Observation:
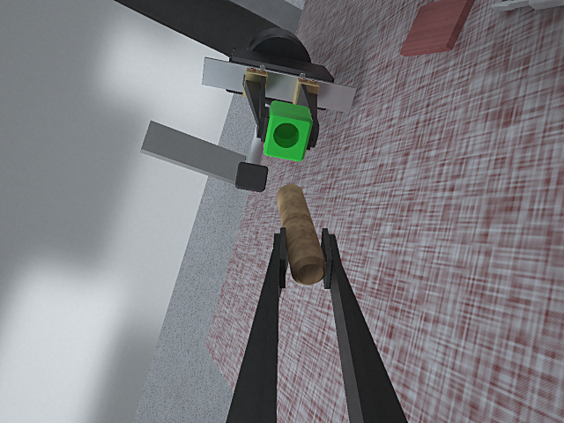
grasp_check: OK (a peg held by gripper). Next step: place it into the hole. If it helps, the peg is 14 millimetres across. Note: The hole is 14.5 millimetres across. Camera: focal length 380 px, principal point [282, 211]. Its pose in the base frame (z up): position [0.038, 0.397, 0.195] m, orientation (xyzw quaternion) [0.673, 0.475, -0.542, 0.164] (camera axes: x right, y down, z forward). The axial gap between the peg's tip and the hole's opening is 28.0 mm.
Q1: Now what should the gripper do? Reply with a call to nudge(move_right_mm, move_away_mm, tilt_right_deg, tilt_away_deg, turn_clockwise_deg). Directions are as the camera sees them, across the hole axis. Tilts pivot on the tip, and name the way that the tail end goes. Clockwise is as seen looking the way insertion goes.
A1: nudge(0.2, -22.1, -5, -1, 0)
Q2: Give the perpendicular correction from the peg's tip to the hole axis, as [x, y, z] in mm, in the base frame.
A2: [-9.2, 17.0, 10.7]
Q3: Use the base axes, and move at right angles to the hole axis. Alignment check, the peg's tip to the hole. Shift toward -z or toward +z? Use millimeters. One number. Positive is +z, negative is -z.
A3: 10.7
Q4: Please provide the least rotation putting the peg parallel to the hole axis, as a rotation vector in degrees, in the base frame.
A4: [2, -4, -2]
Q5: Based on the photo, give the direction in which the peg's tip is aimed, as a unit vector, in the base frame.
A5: [-0.90, -0.43, -0.07]
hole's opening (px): [286, 135]
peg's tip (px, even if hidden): [289, 194]
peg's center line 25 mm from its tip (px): [296, 219]
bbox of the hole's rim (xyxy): [273, 122, 299, 147]
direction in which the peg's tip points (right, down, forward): [-0.10, -0.51, 0.86]
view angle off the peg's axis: 29 deg
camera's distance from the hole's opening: 21.4 cm
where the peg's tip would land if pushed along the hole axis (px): [288, 172]
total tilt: 5 deg
